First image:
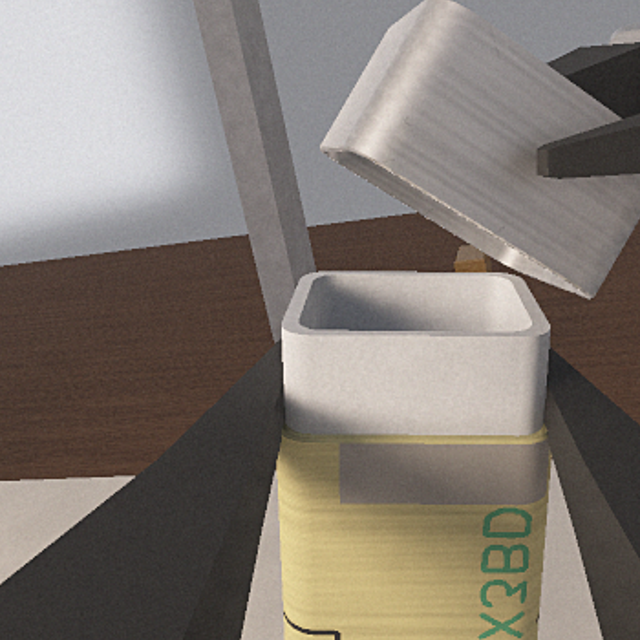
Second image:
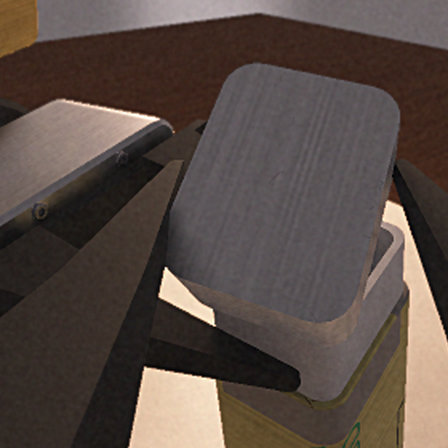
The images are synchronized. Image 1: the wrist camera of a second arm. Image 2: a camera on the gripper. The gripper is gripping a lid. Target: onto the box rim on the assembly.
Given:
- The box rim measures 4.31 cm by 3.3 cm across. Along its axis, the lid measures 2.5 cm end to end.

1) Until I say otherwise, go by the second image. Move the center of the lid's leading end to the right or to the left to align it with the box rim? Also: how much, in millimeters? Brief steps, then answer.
Leading end at (294, 220), box rim at (310, 258)
Gap along the axis ≈ 14.6 mm
Pushed straight on, it lands at (297, 271)
Its miss has a component of 14.1 px to the left
Scale that way ≈ 4.24 px/mm
Offset = 14.1 / 4.24 = 3.3 mm
Answer: Right, 3.3 mm
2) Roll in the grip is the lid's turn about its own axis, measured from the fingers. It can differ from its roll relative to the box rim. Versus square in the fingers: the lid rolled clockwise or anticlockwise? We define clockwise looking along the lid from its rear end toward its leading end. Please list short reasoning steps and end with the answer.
Across its leading end, its midline runs from (218, 198) to (376, 243)
Square in the fingers, that would run from (213, 223) to (378, 216)
So it's rolled about 19° clockwise
Answer: Clockwise
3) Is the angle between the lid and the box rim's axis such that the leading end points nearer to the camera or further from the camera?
Further
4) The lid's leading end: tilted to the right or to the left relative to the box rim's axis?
Right
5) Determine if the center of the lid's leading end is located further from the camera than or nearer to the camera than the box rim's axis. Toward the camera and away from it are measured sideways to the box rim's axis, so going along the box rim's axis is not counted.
Nearer
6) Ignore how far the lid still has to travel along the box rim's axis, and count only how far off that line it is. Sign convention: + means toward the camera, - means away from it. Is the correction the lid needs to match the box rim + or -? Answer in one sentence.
The correction is -.
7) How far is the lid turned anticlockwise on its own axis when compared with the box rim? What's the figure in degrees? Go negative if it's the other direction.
12
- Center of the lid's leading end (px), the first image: (446, 220)
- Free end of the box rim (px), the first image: (413, 299)
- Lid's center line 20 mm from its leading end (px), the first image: (505, 118)
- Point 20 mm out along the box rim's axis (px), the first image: (415, 187)
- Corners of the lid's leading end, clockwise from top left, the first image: (313, 148), (348, 145), (608, 307), (511, 269)
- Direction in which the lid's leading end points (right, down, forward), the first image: [-0.50, 0.86, 0.00]
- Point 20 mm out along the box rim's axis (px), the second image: (307, 188)
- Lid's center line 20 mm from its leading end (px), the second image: (285, 185)
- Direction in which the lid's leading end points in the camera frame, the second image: [0.16, 0.53, 0.83]
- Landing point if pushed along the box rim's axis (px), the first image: (444, 300)
